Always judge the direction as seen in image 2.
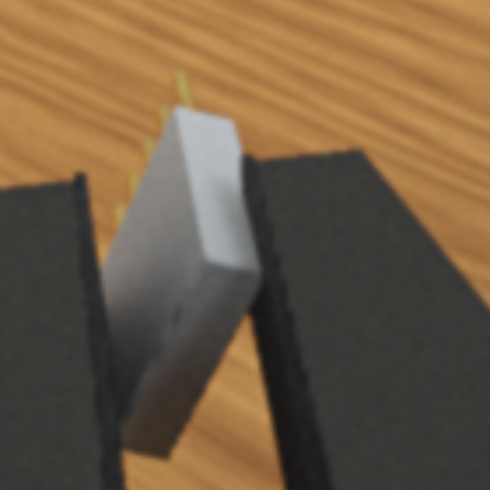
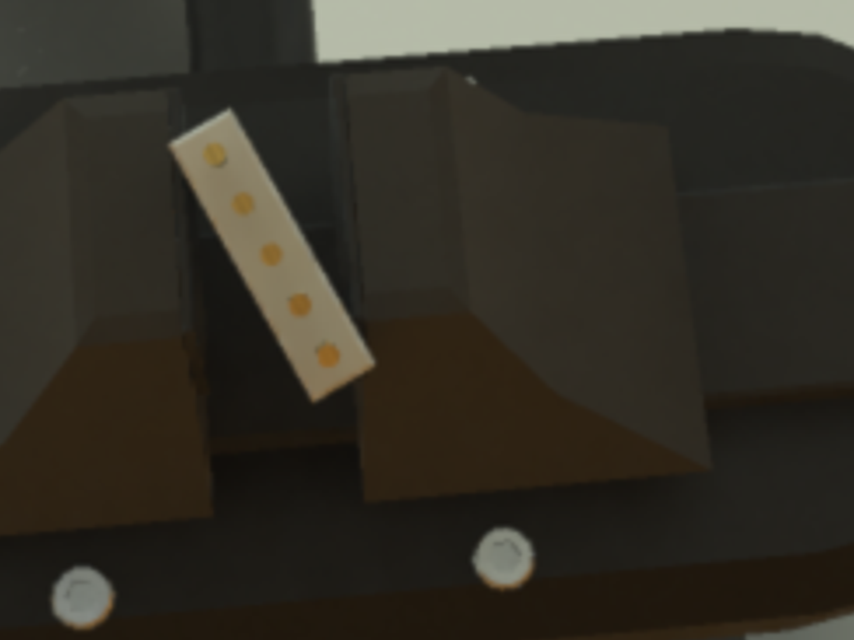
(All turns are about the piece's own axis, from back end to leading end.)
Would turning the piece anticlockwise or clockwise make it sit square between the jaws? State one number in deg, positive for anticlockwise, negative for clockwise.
-25
